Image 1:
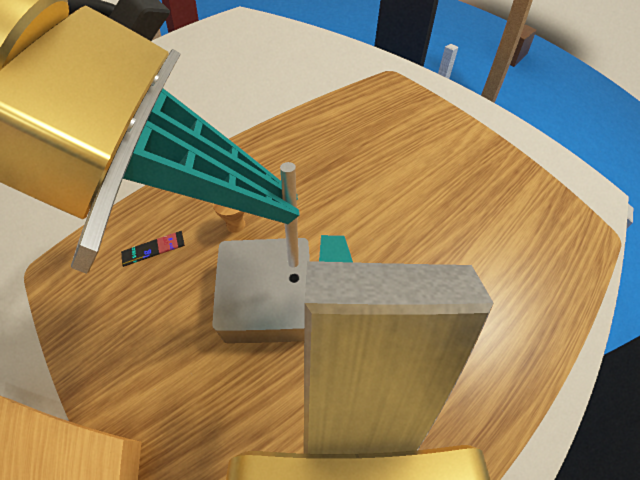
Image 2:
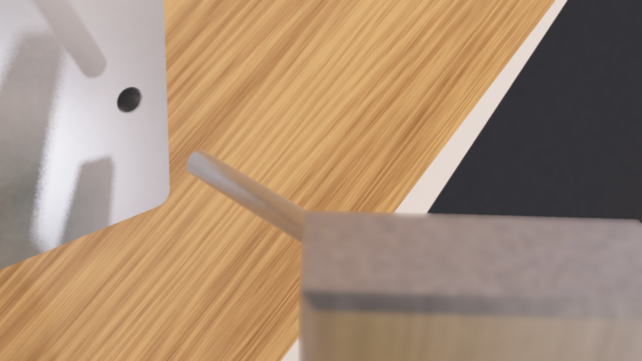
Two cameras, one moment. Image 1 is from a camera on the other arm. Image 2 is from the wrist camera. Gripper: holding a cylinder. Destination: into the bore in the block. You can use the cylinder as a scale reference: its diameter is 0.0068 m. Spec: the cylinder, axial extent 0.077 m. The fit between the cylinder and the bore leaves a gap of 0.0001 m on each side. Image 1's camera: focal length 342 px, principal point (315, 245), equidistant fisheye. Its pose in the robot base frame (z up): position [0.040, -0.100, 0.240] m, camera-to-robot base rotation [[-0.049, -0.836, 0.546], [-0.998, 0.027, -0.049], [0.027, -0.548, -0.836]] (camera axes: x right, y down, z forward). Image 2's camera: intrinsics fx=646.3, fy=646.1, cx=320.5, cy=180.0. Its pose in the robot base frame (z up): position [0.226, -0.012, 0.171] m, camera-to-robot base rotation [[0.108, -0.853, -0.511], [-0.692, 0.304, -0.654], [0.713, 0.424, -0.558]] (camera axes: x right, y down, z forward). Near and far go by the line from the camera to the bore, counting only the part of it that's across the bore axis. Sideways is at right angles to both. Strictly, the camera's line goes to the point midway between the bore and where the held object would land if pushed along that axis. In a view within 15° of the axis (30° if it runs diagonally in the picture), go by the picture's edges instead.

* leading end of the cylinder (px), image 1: (293, 262)
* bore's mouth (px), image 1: (294, 277)
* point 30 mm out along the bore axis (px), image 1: (292, 255)
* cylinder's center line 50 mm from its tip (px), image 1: (290, 207)
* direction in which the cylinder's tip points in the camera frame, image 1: [-0.02, 0.59, 0.81]
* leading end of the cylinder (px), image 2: (198, 162)
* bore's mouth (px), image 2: (129, 100)
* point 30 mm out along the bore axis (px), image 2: (197, 144)
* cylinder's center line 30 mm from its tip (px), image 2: (280, 212)
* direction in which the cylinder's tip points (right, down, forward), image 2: [-0.71, -0.38, 0.59]
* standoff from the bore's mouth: 2.98 cm
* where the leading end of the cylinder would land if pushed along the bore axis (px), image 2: (131, 117)
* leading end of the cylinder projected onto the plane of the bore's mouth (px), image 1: (294, 284)

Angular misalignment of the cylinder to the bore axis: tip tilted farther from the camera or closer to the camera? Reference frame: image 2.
farther

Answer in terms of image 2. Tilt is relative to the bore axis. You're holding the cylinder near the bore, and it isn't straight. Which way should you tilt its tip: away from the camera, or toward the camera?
toward

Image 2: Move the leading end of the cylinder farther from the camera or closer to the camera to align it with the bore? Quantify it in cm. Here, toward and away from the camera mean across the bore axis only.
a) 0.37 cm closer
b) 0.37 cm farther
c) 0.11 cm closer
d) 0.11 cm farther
a

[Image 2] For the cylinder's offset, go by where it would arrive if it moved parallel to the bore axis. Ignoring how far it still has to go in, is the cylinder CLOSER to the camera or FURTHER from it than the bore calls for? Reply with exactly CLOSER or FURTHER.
FURTHER

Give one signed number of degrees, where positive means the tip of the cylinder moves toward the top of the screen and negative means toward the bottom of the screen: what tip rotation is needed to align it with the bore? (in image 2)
2
